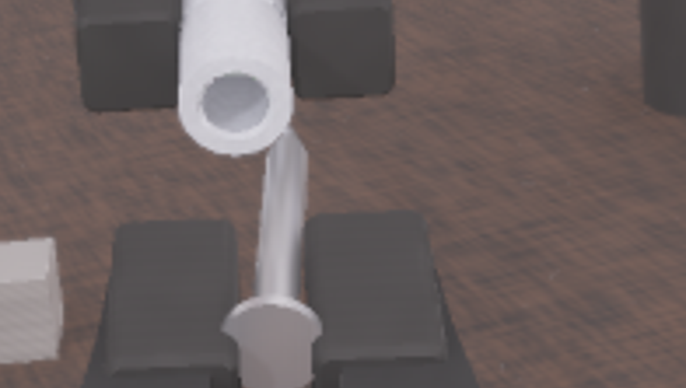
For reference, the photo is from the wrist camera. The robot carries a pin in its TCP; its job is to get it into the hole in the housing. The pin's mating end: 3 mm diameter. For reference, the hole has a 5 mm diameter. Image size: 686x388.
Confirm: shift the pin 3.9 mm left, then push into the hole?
Not yet. Tilt the pin's back end 4° right and 3° away from the camera, pivoting on its tip. Then make that move, and guide it straight in.
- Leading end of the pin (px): x=290, y=129
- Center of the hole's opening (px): x=235, y=106
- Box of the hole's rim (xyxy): [201, 77, 269, 135]
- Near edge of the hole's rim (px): x=234, y=77
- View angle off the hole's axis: 30°
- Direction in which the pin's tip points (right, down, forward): [0.06, -0.45, 0.89]
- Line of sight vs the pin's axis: 28°
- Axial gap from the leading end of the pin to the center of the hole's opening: 3.7 mm
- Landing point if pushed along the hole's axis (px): x=288, y=104
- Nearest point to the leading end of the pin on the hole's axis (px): x=236, y=131
